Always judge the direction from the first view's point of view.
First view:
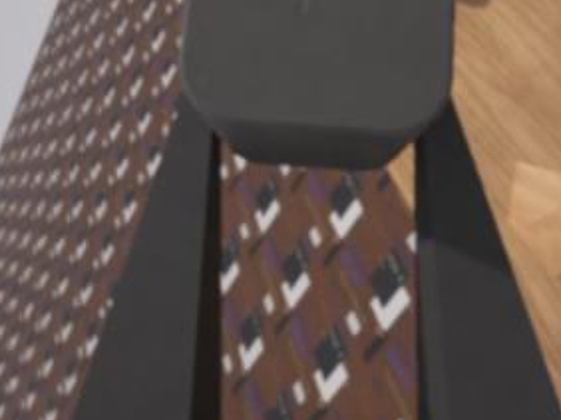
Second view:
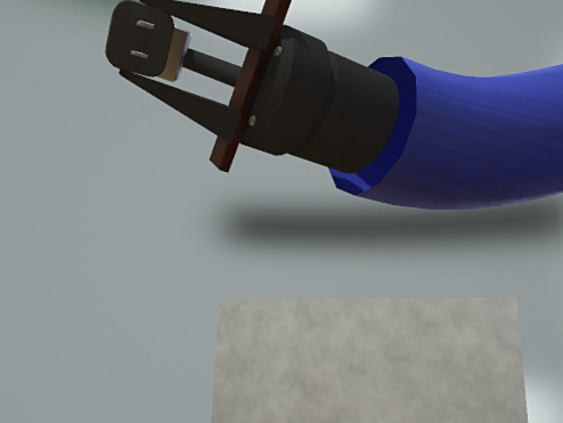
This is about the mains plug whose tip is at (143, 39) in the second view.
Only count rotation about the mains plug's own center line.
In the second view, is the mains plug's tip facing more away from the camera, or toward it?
Toward

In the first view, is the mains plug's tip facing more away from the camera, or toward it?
Away

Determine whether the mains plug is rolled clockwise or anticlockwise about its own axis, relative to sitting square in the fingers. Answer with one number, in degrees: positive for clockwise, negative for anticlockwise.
4.4
